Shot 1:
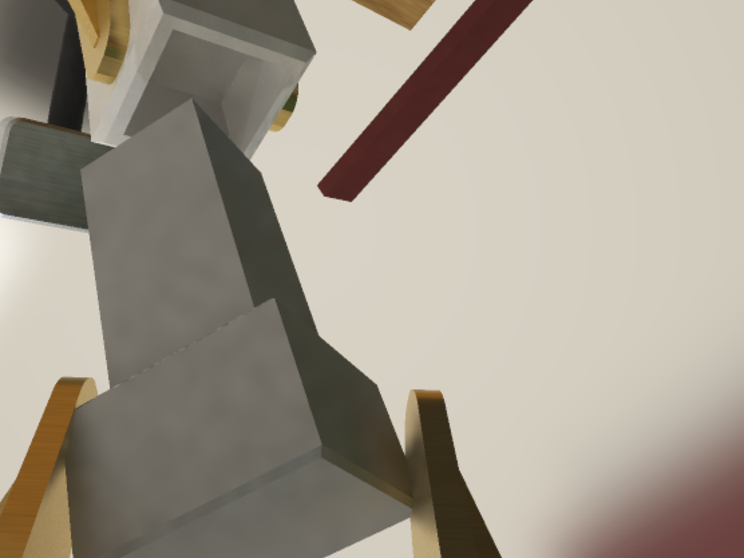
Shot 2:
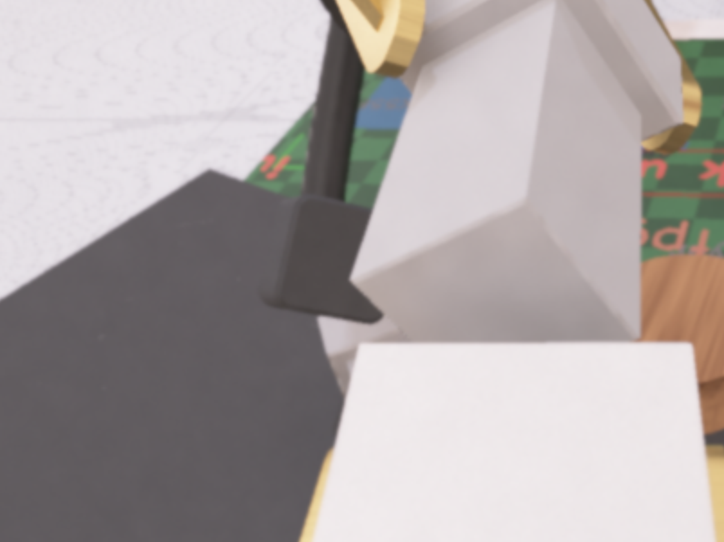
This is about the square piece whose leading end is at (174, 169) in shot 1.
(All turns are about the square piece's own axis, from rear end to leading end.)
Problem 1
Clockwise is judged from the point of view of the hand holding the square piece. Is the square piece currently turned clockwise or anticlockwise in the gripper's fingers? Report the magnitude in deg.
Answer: Anticlockwise, 30°

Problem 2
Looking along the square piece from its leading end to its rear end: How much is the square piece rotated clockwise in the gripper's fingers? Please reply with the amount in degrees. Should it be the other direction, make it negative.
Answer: 30

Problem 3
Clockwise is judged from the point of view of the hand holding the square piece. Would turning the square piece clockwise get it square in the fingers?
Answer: Yes

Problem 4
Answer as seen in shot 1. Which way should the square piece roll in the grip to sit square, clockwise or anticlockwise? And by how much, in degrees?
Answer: Clockwise, 30°
